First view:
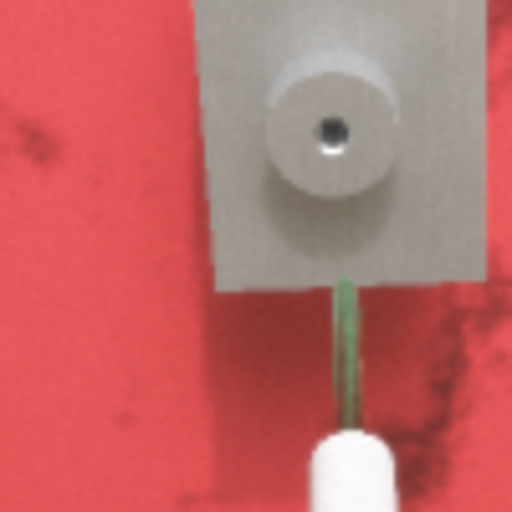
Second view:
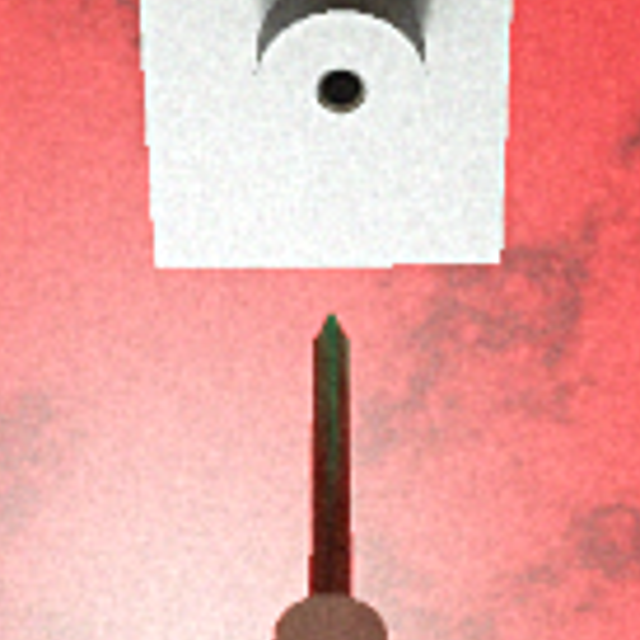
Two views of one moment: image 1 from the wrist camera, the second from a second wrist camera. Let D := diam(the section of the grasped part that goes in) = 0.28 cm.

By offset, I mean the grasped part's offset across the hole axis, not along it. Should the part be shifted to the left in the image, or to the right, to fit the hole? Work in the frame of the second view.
It should be shifted to the right.
